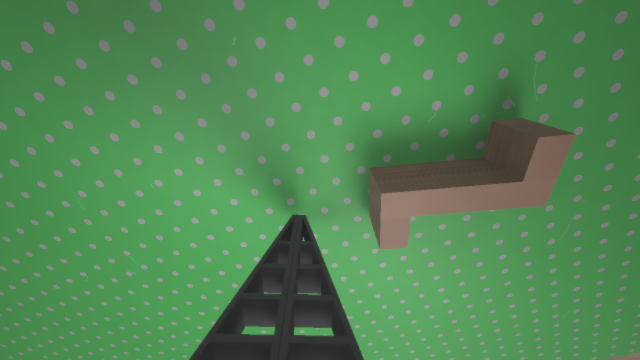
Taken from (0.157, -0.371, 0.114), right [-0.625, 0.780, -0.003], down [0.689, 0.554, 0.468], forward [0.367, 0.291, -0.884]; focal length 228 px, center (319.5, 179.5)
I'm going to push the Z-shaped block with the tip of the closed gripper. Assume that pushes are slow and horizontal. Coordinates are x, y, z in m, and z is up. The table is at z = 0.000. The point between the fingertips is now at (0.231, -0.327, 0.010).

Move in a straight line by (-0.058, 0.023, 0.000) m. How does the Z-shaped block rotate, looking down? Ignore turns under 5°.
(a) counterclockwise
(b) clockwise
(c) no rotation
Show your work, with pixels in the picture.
The push goes from (299, 224) to (402, 176).
In the picture, it goes mostly right.
The center of mass is at (449, 184). Projected to the push's height, it's at (445, 181).
The push's line passes above the center of mass.
Pushing right, above the center of mass, turns it clockwise.
Answer: b
